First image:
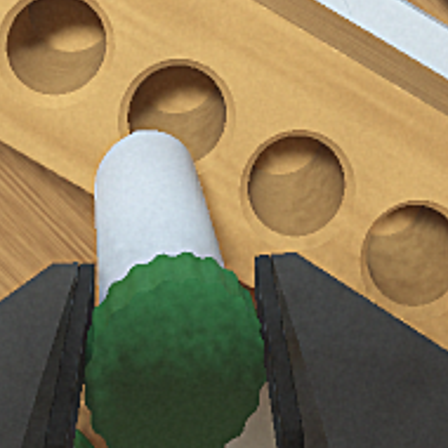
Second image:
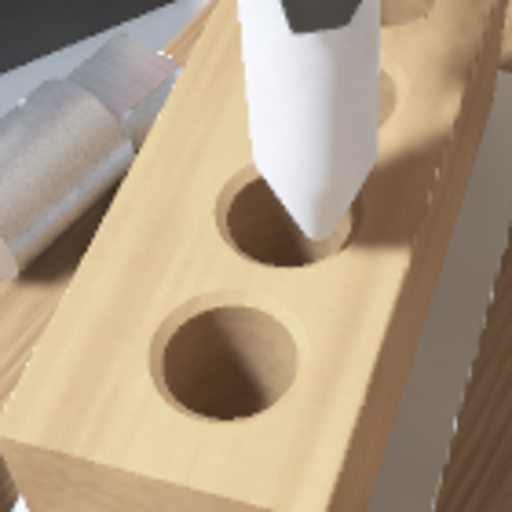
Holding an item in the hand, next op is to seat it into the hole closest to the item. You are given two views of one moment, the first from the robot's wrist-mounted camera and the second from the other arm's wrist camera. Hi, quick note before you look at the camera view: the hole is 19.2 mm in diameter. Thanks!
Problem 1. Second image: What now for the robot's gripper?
Tilt the item's back end 6° toward the camera, pivoting on its tip. Move the item 0.004 m left and 0.006 m away from the camera. Then slide it straight in.
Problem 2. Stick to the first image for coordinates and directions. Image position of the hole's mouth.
(177, 119)
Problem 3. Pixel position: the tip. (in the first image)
(139, 142)
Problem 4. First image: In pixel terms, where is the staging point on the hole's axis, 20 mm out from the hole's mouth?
(177, 168)
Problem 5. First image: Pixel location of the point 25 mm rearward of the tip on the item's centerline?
(150, 212)
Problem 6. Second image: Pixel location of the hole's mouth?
(289, 210)
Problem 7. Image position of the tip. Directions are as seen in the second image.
(319, 230)
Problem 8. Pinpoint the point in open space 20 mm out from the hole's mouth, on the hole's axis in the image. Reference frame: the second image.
(284, 116)
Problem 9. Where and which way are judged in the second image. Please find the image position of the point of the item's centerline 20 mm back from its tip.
(314, 123)
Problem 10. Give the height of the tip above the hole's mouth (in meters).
0.003 m
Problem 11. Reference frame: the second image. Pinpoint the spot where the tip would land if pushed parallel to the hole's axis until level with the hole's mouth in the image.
(319, 242)
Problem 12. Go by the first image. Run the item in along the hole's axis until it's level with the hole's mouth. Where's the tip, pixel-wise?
(139, 135)
